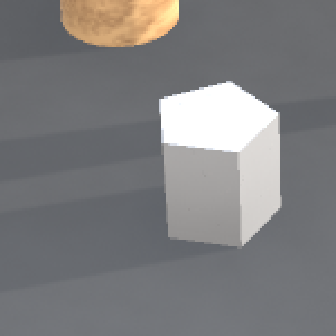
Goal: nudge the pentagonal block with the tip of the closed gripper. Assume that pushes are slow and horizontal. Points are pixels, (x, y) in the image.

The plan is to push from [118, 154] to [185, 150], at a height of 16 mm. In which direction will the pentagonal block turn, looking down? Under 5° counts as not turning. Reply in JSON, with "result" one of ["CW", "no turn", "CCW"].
{"result": "CW"}
